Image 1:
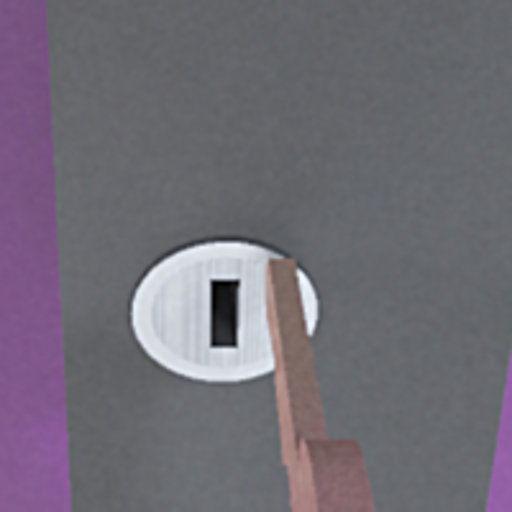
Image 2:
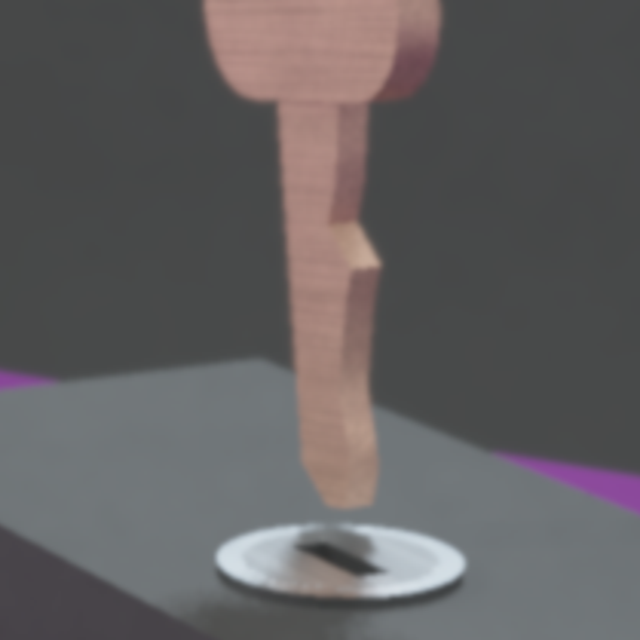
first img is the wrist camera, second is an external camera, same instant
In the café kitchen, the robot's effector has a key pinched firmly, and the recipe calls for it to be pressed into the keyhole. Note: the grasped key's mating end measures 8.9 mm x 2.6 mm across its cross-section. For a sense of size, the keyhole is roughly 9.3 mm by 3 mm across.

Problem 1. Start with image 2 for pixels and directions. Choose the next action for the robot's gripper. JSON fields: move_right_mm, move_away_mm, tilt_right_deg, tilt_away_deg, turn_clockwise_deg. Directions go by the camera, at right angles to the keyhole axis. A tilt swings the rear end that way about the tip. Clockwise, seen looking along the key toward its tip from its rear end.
{"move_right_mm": -0.5, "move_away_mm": -8.2, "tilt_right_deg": 5, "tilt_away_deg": -6, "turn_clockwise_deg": 0}
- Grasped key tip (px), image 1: [277, 279]
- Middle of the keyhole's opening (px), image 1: [224, 313]
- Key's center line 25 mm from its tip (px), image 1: [309, 485]
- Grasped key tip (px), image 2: [349, 504]
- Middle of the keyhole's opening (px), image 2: [340, 559]
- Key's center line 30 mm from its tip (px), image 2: [324, 108]
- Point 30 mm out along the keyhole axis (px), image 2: [350, 160]
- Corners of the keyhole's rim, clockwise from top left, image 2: [291, 546], [324, 541], [391, 573], [357, 578]
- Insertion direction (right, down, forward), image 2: [-0.04, 0.93, 0.37]
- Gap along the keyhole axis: 2.0 mm
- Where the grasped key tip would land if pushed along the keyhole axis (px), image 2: [348, 529]
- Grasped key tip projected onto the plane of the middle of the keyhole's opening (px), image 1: [275, 263]
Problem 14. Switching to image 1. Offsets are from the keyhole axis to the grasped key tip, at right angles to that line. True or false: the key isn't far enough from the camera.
True
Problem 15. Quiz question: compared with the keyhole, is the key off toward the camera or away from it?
Toward it
